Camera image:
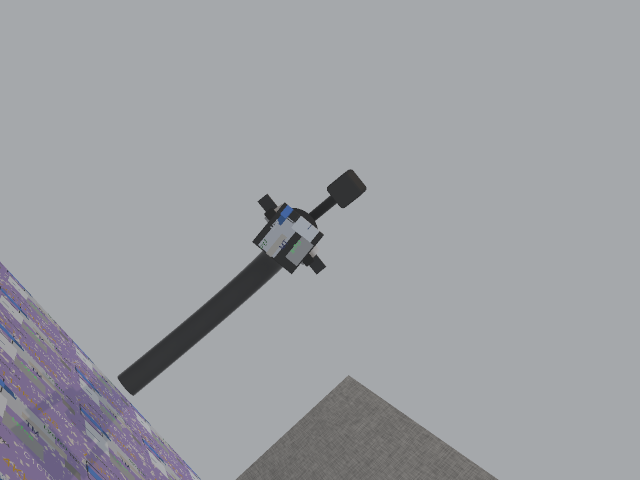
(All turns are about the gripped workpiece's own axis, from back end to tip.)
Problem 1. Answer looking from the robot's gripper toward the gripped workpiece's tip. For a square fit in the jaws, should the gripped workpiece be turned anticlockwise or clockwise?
anticlockwise
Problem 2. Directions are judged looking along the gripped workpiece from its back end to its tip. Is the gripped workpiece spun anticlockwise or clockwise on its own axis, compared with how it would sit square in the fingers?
clockwise
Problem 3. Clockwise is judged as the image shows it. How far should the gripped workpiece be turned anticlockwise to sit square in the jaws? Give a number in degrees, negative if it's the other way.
-12
